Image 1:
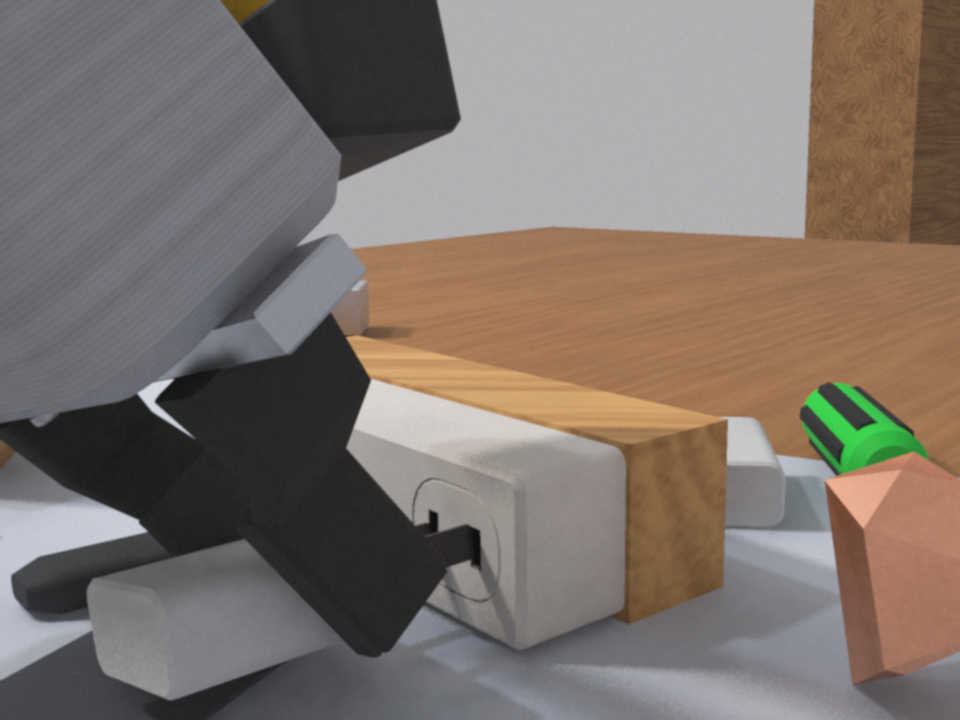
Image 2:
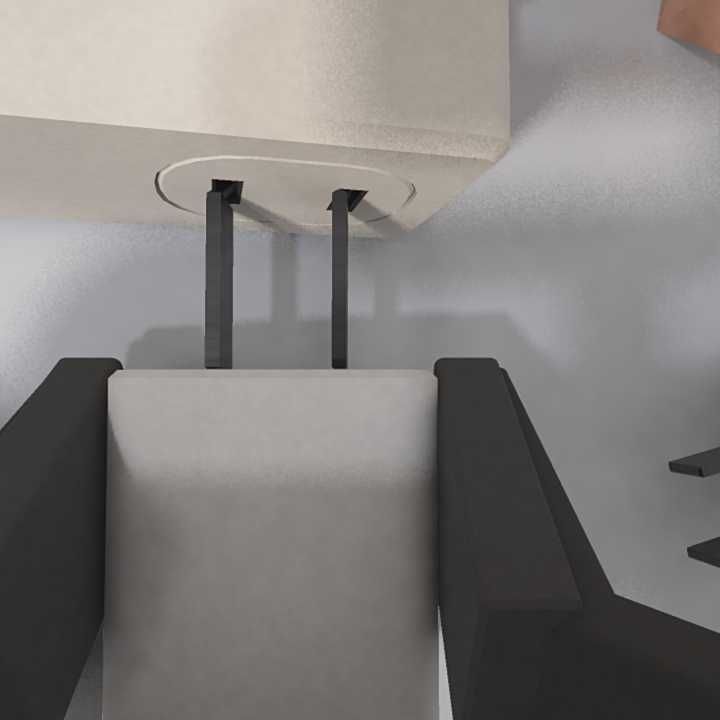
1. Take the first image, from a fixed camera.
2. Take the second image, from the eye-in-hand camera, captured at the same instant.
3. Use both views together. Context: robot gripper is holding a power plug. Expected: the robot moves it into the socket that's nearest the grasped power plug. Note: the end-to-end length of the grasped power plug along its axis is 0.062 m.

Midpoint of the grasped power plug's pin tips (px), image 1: x=451, y=539
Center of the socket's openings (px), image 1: x=454, y=539
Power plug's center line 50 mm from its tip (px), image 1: x=201, y=614
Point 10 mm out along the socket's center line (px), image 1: x=410, y=552
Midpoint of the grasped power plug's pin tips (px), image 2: x=280, y=198
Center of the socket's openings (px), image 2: x=287, y=196
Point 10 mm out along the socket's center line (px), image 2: x=287, y=290
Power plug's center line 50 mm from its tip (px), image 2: x=277, y=679
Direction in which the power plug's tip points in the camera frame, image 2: [0.00, -1.00, 0.04]
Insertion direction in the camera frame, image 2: [0.00, -1.00, 0.05]
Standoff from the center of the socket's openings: 0.2 mm
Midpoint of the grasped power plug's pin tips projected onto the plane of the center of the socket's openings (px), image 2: x=280, y=196
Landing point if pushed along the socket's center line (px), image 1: x=451, y=539

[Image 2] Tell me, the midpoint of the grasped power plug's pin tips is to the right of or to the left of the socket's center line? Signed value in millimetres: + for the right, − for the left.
-0.8

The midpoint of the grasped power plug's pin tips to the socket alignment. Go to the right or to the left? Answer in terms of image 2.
Right

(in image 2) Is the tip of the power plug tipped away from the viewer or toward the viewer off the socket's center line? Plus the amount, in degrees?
Toward, 0.3 degrees

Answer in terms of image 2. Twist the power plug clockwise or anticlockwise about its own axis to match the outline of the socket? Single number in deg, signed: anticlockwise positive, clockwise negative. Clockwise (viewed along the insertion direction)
-13.5

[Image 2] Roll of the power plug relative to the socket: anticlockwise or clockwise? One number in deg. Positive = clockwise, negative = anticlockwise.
-13.5

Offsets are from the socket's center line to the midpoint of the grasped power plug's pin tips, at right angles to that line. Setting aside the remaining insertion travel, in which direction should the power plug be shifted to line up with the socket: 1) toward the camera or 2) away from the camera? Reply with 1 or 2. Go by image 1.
1

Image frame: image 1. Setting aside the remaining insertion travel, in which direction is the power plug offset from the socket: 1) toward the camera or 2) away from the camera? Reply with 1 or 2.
2
